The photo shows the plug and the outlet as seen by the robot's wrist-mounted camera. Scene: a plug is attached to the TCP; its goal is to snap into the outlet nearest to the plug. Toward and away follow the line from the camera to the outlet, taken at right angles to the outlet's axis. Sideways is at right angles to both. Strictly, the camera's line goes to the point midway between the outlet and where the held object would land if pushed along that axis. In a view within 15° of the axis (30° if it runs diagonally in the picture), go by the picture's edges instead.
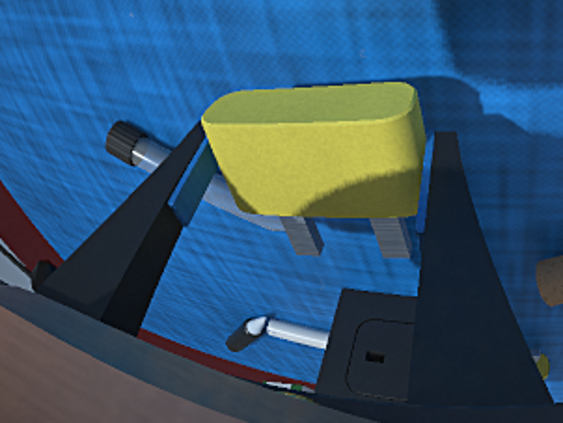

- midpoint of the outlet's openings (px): (405, 360)
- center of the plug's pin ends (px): (353, 252)
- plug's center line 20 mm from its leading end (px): (329, 189)
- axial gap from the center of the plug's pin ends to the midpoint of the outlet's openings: 74.8 mm
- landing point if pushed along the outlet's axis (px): (402, 359)
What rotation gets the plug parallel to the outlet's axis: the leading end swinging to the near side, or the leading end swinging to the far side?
far side
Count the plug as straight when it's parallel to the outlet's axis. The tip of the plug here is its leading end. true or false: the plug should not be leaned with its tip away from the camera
false
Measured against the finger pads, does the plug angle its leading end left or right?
right
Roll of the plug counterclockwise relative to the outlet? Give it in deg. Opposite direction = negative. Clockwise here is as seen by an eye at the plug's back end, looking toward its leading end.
3
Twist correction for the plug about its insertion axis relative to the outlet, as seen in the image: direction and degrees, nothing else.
clockwise 3°
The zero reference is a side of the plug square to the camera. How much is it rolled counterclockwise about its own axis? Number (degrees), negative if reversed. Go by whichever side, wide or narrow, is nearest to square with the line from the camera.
-28
